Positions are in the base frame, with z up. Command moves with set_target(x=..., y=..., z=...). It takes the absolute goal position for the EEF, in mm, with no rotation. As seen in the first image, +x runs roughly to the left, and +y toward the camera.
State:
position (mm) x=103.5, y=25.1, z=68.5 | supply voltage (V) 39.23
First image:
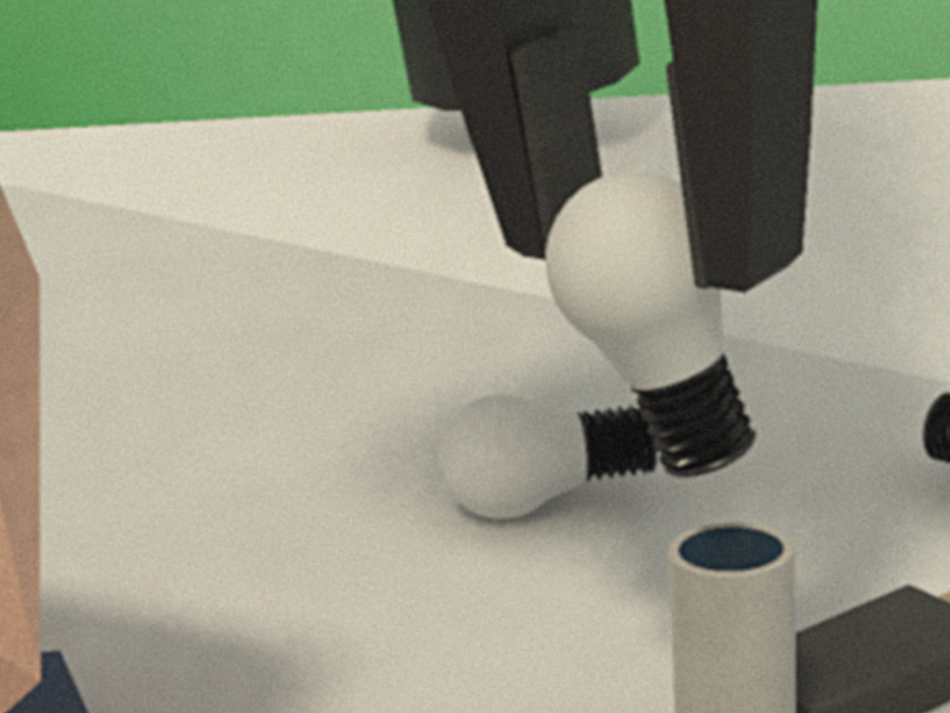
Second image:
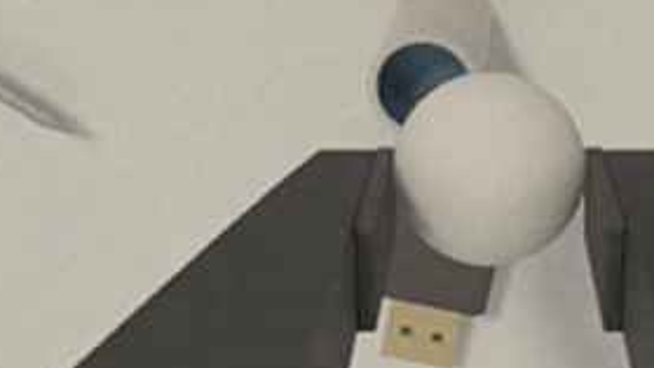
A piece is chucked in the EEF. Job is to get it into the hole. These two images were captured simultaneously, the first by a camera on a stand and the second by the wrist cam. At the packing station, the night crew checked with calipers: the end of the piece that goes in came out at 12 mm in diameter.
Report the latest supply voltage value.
39.23 V
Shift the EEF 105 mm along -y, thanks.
set_target(x=103.5, y=-79.9, z=68.5)
